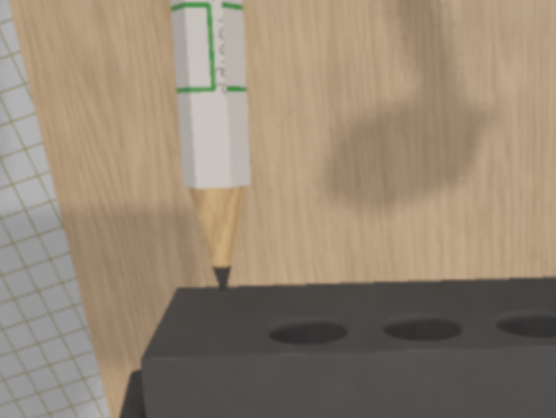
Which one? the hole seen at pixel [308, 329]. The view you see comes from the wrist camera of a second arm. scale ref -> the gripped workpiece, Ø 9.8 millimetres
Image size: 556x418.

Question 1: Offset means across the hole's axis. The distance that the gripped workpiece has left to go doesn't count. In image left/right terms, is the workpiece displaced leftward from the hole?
Yes

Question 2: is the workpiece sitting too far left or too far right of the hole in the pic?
too far left

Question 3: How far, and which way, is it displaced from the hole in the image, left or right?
12.5 mm left

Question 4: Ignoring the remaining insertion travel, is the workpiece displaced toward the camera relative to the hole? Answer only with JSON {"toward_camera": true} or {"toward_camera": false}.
{"toward_camera": false}

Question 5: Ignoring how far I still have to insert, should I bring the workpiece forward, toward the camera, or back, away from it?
I should bring it forward.

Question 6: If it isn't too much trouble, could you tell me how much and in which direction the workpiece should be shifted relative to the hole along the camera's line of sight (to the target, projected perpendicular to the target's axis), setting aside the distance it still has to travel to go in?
2.6 mm toward the camera

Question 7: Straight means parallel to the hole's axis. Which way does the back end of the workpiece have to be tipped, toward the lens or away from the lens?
Toward the lens

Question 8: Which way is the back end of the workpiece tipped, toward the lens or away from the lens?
Away from the lens

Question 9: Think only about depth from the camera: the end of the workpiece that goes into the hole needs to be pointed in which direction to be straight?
Away from the camera
